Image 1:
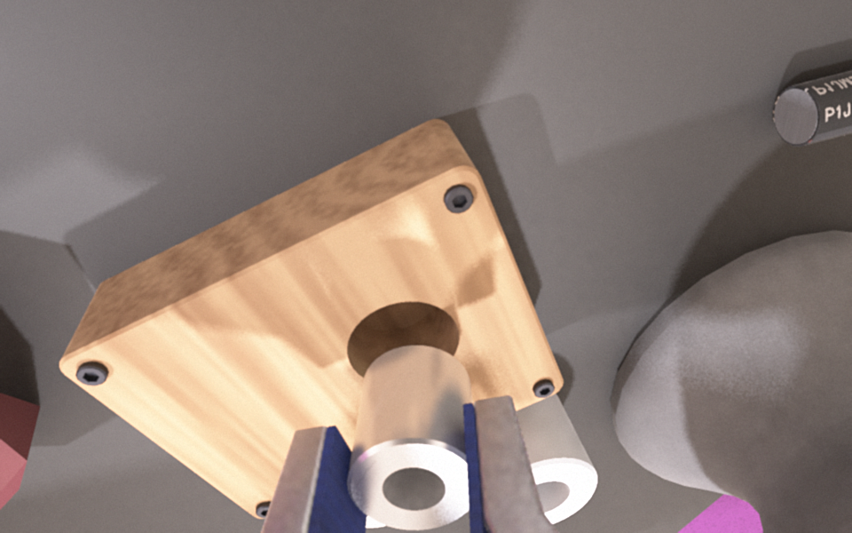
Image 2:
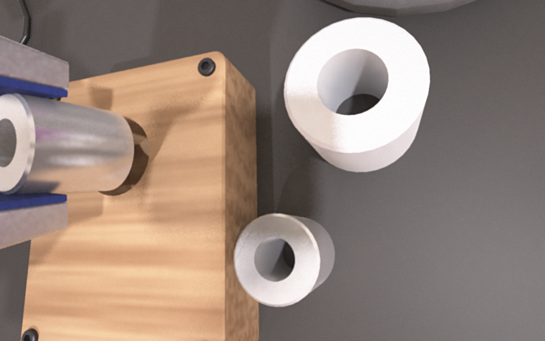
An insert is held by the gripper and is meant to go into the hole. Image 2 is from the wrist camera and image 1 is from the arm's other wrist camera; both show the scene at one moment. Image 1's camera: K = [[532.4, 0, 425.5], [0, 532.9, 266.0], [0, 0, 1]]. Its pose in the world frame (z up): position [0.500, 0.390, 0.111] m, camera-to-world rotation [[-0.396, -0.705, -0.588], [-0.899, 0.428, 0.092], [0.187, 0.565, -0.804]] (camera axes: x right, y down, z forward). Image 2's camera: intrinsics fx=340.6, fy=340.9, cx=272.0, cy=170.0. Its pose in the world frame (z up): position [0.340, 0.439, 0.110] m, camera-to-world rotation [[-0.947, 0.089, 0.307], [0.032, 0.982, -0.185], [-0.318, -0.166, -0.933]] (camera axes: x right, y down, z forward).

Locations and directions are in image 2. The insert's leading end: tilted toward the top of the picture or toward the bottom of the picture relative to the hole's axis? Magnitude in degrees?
10.3 deg up

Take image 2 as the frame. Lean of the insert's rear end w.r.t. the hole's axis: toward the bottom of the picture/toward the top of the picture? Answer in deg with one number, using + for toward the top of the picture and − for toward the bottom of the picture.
-10.3

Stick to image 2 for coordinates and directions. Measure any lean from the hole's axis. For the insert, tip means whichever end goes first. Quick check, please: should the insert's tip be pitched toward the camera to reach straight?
No

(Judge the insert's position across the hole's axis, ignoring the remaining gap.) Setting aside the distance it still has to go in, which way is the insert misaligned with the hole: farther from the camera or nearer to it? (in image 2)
Nearer
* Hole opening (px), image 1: x=404, y=346
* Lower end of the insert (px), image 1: x=416, y=389
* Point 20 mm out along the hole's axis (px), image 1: x=420, y=417
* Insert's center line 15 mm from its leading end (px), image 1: x=415, y=442
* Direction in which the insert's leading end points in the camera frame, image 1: [0.00, -0.48, 0.88]
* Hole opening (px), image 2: x=116, y=156
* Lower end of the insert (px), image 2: x=106, y=150
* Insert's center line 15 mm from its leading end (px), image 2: x=52, y=146
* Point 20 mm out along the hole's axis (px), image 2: x=59, y=140
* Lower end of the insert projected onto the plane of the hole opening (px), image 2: x=128, y=156
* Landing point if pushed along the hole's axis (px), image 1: x=410, y=360
